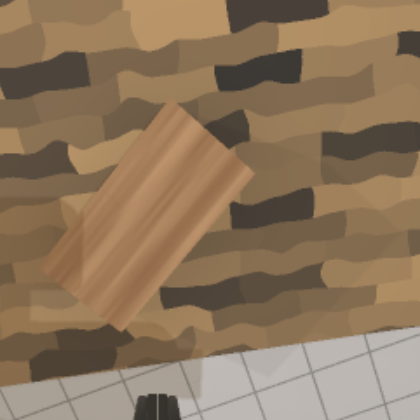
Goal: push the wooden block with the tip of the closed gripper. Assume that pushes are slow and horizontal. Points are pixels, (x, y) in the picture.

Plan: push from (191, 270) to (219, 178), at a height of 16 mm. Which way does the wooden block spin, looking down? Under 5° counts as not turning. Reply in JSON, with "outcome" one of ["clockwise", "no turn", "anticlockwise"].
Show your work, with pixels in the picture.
In the picture, it goes mostly up.
The center of mass is at (145, 217).
The push's line passes right of the center of mass.
Pushing up, right of the center of mass, turns it counterclockwise.
Answer: {"outcome": "anticlockwise"}
